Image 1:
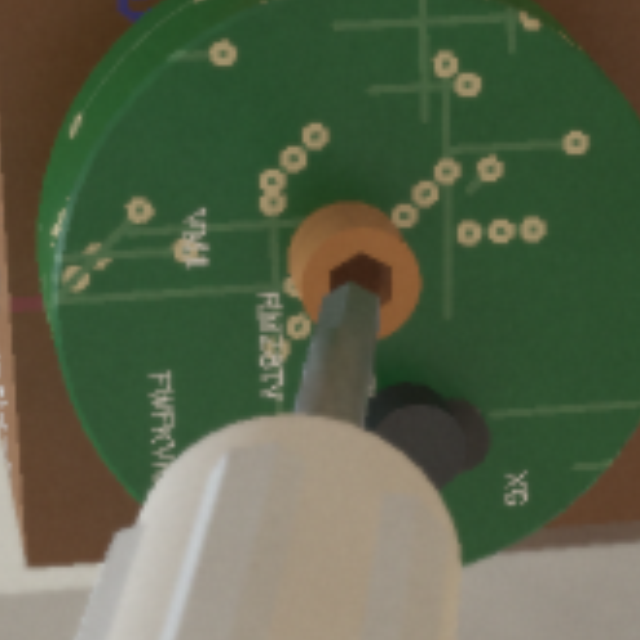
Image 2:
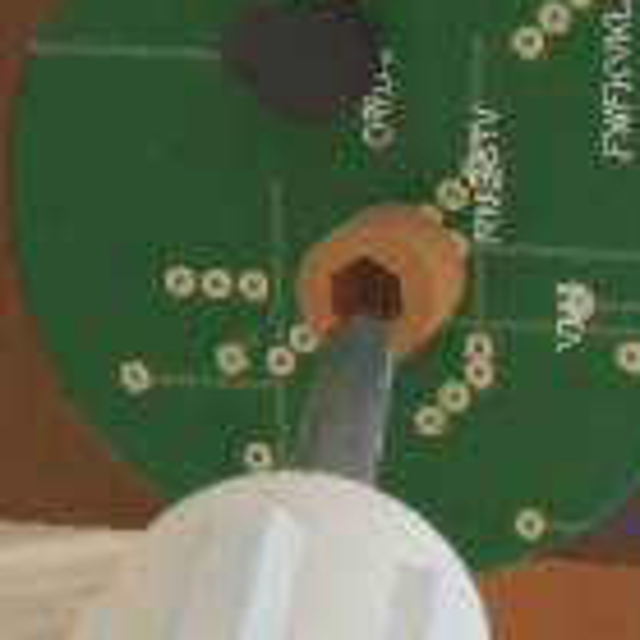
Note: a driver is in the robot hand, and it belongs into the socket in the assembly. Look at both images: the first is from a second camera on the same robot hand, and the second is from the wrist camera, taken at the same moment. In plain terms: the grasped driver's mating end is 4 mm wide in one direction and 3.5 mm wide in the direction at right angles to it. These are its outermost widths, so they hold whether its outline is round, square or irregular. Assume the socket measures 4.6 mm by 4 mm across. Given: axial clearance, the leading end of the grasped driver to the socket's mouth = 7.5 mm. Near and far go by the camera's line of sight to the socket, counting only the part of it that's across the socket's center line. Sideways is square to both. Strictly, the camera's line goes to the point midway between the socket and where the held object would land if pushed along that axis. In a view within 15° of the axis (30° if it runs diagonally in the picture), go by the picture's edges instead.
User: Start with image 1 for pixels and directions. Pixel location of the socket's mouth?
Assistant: (360, 285)
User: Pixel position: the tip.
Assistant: (351, 311)
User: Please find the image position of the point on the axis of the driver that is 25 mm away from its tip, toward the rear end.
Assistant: (324, 438)
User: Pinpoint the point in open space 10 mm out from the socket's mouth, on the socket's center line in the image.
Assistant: (387, 335)
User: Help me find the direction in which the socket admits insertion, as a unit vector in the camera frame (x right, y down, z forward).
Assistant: [-0.22, -0.39, 0.90]
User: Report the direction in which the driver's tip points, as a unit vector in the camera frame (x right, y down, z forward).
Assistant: [0.00, -0.36, 0.93]
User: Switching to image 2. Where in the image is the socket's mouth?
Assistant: (366, 295)
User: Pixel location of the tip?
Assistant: (360, 346)
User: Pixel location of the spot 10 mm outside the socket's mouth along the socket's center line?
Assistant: (313, 340)
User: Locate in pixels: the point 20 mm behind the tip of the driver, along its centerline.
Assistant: (334, 465)
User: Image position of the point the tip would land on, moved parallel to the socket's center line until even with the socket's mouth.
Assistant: (398, 313)
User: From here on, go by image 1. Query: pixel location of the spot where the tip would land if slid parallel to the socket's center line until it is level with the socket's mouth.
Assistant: (332, 274)
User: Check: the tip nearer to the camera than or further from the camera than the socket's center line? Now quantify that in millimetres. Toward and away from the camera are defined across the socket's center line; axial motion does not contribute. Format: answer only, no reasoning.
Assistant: Nearer, 1.5 mm
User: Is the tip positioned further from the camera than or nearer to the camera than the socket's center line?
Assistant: Nearer
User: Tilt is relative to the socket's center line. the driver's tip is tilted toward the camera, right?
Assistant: no
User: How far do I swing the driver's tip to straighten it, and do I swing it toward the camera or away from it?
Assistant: 7.3°, toward the camera
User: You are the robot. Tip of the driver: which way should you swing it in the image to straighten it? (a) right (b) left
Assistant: b
